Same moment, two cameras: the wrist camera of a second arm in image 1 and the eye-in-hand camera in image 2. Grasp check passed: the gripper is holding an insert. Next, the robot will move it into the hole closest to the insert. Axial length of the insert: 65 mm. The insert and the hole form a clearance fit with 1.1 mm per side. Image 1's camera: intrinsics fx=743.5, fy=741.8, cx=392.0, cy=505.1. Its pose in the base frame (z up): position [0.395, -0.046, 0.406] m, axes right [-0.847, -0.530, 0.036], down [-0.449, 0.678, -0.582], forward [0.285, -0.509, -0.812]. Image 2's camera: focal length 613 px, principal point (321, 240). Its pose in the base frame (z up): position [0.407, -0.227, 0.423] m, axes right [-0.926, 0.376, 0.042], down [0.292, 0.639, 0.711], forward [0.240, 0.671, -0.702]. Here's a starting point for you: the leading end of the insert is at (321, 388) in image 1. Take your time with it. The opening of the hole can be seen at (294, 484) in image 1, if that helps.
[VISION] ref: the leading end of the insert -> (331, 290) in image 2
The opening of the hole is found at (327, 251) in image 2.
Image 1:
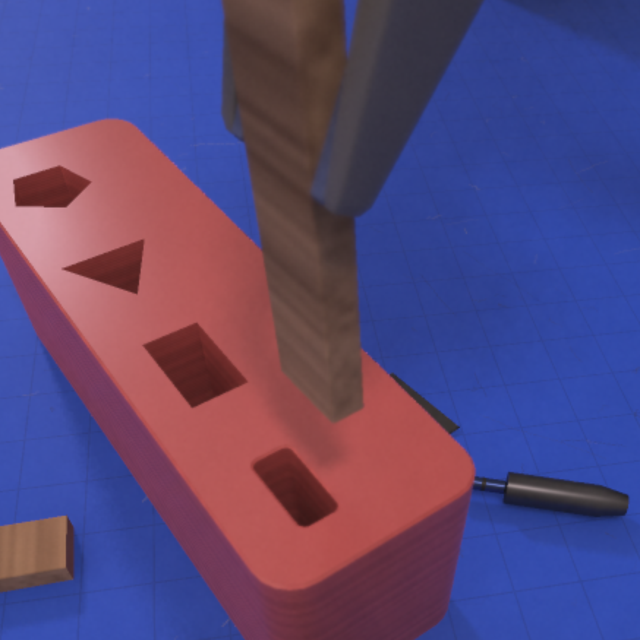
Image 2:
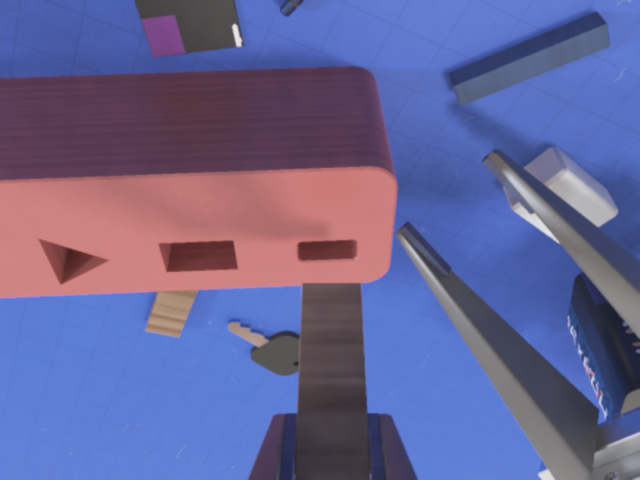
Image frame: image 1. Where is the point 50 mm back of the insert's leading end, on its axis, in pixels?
(283, 33)

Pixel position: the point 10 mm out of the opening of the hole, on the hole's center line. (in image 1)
(290, 447)

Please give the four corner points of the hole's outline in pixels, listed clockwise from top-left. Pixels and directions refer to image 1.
(249, 463), (288, 443), (341, 506), (302, 528)

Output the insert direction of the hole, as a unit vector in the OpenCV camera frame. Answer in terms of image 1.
[-0.04, 0.58, 0.81]

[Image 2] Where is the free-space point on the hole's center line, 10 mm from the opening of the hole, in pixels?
(329, 277)

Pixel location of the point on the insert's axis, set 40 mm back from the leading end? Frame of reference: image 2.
(332, 436)

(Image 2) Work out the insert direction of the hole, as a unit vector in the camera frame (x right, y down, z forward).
[-0.04, -0.71, 0.70]

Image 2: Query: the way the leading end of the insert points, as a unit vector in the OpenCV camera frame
[0.01, -0.72, 0.69]

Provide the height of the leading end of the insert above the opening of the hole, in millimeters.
20 mm

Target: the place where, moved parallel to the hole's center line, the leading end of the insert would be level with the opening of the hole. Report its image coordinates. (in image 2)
(327, 235)

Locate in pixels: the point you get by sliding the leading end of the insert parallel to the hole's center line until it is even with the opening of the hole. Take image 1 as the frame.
(326, 468)

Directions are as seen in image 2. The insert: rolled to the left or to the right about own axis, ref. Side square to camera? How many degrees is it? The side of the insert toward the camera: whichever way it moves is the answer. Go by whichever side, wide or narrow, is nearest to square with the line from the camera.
0°

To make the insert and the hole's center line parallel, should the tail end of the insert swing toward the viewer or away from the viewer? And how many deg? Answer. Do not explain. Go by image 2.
toward, 1°

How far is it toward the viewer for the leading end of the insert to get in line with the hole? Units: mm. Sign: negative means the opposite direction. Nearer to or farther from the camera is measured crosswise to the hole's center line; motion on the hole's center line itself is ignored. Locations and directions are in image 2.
-7

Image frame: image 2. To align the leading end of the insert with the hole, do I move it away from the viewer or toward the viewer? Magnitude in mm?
away, 7 mm

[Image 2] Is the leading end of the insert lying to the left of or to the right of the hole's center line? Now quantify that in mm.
0 mm

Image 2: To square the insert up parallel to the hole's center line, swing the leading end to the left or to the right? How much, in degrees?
left, 3°

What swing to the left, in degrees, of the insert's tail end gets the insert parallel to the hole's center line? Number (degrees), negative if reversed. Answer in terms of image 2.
-3

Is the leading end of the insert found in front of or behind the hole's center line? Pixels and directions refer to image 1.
behind

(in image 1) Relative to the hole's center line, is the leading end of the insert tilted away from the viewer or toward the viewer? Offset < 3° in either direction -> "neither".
neither

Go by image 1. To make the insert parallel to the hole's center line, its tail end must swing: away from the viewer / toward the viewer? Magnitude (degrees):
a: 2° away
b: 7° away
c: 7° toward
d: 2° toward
d
